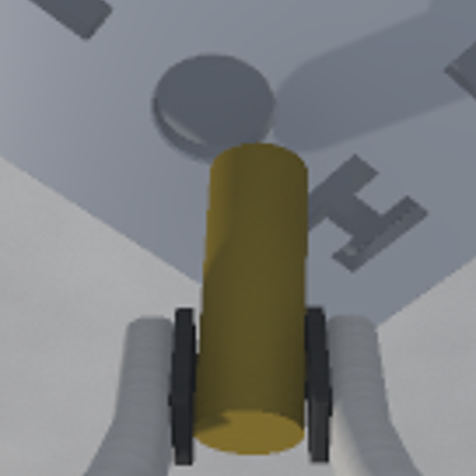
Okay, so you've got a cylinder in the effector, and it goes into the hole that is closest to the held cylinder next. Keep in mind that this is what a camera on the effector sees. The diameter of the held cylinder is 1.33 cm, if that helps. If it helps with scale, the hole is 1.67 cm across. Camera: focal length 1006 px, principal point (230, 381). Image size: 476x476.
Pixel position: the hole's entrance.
(214, 111)
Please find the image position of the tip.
(259, 174)
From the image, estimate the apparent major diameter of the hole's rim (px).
121
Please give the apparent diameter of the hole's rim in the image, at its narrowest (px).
104
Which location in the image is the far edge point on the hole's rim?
(212, 161)
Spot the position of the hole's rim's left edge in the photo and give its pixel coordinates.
(153, 107)
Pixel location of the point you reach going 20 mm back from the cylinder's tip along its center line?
(253, 302)
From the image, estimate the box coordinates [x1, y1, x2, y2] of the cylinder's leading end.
[209, 142, 307, 203]
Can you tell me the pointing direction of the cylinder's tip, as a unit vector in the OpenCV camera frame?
[0.05, -0.90, 0.44]
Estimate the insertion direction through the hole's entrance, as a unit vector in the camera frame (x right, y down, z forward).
[0.04, -0.75, 0.66]
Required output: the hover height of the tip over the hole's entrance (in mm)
7.8
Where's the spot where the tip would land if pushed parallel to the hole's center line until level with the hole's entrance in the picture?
(260, 140)
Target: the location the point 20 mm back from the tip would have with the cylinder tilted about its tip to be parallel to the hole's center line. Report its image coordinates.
(255, 274)
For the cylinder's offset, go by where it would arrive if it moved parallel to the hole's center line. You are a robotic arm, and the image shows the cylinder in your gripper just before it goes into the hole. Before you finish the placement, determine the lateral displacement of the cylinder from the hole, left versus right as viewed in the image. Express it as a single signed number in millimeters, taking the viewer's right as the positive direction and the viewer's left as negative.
+6.5 mm
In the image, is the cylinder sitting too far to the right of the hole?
Yes
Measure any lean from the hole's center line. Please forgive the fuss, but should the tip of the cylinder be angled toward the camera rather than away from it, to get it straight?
No
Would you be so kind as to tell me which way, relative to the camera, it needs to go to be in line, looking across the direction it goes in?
Toward the camera
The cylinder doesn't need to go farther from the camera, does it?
No, it doesn't.
